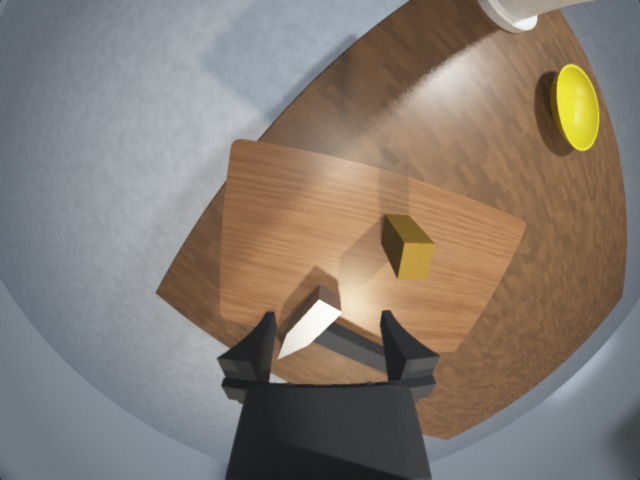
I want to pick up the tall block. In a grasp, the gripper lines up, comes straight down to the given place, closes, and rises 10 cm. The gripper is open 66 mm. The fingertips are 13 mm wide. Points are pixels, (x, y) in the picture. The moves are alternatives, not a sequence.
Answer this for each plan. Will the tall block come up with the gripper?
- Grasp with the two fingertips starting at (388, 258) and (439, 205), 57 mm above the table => No
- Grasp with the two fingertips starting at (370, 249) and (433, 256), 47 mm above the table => Yes
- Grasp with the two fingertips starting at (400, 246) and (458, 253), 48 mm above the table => No
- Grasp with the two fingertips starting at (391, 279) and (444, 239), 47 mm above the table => No
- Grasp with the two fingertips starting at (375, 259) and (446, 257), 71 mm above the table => Yes
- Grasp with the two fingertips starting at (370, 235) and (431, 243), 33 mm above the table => Yes
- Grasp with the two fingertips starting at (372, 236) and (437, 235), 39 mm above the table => Yes
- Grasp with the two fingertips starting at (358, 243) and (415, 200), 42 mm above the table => No
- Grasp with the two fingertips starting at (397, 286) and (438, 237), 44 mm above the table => No
